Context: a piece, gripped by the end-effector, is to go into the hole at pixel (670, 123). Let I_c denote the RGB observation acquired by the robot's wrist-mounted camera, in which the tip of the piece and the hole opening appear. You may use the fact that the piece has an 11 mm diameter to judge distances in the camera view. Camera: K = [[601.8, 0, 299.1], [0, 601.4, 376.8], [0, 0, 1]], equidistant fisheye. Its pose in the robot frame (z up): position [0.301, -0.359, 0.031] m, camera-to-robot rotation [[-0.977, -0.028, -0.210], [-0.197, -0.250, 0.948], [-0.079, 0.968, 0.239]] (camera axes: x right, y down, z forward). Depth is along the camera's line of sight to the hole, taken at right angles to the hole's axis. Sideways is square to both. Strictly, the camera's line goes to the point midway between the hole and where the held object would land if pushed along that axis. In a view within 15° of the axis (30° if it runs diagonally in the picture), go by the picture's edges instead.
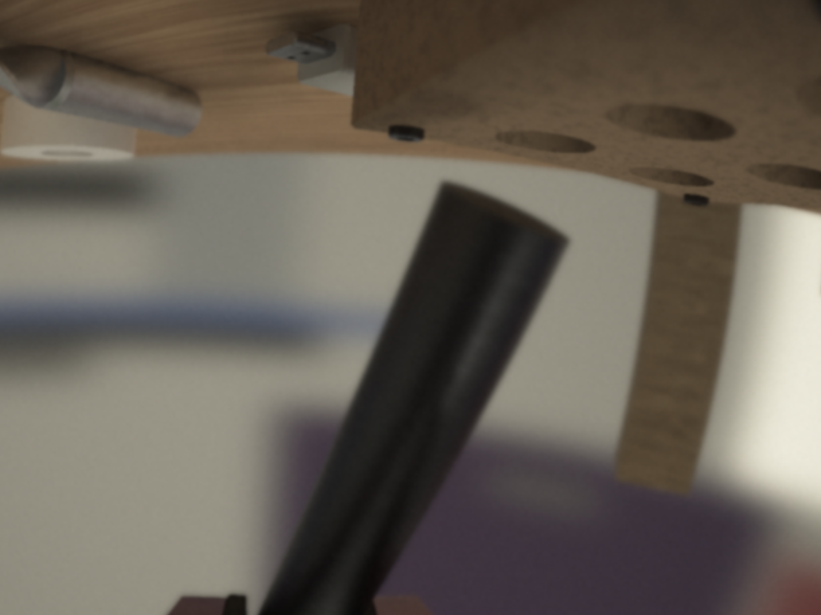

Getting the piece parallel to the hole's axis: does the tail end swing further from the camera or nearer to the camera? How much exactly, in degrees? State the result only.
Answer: 8° nearer
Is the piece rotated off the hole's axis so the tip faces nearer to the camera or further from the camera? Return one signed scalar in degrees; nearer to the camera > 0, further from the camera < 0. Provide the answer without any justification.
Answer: 8
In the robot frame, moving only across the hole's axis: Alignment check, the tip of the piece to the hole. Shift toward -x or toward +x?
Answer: -x
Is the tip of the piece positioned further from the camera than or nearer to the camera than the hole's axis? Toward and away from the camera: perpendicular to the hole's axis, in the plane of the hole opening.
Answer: nearer
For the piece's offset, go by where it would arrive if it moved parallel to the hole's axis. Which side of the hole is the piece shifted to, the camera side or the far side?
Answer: The camera side, 8 mm.
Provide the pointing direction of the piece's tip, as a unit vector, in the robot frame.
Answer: [-0.17, -0.31, -0.94]
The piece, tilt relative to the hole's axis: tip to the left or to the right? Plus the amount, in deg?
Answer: 19° right
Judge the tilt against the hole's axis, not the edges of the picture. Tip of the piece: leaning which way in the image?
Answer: Right
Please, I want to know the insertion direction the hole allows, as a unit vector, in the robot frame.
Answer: [0.00, 0.00, -1.00]
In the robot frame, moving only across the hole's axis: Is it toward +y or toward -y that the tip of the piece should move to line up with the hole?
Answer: -y
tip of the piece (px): (506, 209)
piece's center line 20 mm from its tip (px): (410, 418)
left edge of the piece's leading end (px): (443, 180)
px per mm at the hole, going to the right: 11.0
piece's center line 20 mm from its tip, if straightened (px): (472, 457)
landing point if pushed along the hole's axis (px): (515, 82)
